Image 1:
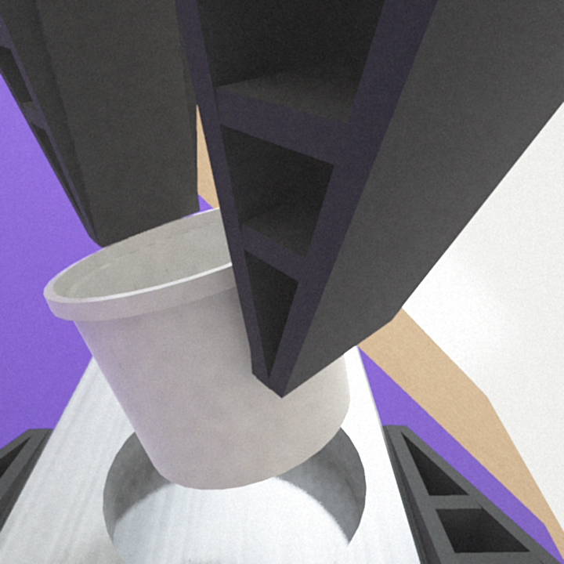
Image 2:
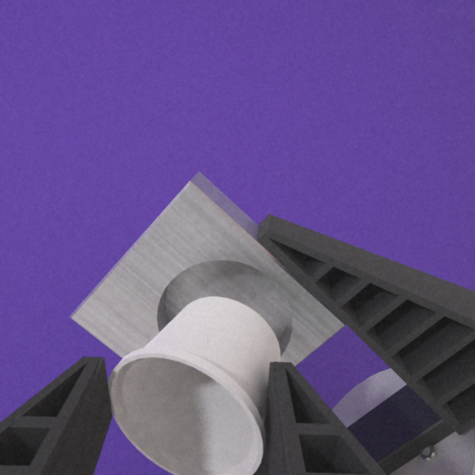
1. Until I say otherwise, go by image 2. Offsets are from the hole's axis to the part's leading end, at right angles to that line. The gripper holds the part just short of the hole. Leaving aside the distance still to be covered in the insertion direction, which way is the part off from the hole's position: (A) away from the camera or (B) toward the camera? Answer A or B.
B
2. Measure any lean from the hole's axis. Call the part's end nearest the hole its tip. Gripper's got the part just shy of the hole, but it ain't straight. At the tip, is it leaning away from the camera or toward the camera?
Toward
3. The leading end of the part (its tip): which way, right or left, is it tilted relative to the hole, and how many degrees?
Right, 15°
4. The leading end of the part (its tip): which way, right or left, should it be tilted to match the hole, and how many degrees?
Left, 15°
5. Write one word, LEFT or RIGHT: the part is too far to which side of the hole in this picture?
RIGHT
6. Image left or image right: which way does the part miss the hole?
Image right
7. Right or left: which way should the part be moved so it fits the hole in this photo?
left
